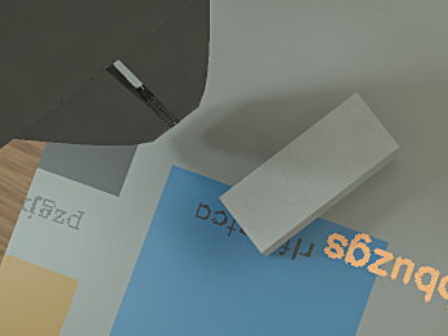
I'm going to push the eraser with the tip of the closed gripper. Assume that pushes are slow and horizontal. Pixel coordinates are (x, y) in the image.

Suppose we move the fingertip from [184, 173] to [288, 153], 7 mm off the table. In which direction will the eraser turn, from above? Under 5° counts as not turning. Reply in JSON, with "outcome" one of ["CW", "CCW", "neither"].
{"outcome": "neither"}
